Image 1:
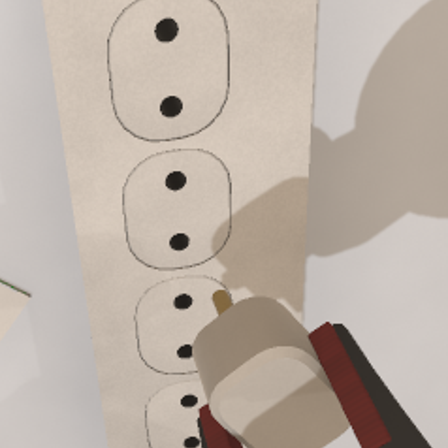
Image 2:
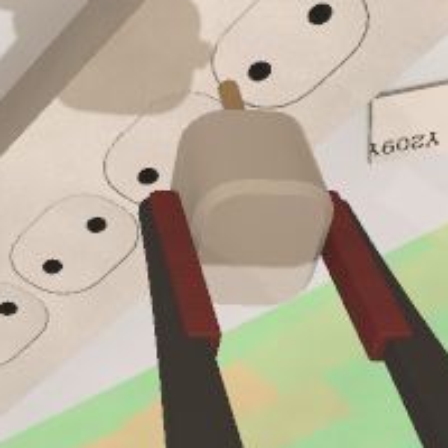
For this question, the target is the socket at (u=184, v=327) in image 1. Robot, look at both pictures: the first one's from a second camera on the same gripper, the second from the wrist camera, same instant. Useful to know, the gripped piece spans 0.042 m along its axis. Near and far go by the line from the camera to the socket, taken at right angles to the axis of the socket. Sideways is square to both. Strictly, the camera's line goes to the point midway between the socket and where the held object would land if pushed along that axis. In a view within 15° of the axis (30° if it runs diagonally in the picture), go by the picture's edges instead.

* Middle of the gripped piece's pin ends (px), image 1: (241, 317)
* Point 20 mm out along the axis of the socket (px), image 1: (195, 367)
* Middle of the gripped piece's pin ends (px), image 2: (219, 122)
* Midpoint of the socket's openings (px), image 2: (289, 43)
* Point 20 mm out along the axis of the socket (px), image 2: (314, 87)
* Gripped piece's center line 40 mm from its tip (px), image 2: (254, 244)
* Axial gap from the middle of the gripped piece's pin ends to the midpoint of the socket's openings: 23.4 mm
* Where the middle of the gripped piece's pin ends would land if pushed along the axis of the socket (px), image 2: (198, 69)
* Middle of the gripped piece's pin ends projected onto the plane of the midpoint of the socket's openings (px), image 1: (224, 272)
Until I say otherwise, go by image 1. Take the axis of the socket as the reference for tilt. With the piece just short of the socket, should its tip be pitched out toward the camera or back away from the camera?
Out toward the camera
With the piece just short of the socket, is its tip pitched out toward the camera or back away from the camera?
Back away from the camera
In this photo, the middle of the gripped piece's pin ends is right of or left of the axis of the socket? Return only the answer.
Right
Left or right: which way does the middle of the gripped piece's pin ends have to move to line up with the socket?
Left
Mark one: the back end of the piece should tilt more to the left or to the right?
left
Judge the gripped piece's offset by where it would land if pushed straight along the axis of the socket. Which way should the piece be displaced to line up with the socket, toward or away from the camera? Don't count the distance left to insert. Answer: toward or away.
away
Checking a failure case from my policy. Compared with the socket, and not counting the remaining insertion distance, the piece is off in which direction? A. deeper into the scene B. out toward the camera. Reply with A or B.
B
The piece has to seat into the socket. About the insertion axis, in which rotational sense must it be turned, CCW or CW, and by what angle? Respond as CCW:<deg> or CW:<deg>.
CW:36.0
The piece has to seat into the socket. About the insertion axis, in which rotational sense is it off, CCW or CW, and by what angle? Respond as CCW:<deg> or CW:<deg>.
CCW:36.0
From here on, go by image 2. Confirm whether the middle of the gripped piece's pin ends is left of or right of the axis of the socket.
Left
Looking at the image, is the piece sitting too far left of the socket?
Yes
